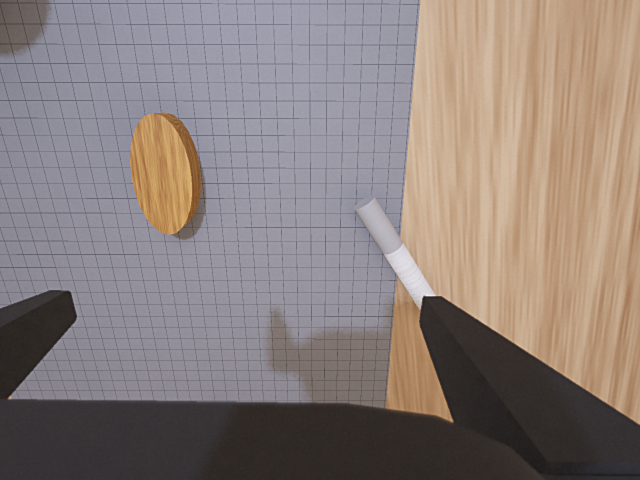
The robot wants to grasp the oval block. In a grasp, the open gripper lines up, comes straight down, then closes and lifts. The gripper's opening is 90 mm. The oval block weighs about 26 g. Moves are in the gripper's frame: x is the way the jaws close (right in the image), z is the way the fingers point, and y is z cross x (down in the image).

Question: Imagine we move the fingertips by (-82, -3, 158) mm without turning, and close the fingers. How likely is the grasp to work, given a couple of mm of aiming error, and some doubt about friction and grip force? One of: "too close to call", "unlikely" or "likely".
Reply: likely

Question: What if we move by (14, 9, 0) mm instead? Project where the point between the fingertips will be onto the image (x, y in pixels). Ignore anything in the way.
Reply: (303, 336)

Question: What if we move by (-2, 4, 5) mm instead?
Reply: (243, 309)

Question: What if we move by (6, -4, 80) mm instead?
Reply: (292, 208)

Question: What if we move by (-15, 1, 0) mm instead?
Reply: (190, 310)

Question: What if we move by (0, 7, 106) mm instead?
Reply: (284, 214)

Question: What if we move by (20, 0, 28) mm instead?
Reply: (324, 263)

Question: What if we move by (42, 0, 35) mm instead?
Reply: (387, 255)

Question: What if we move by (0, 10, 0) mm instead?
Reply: (250, 339)
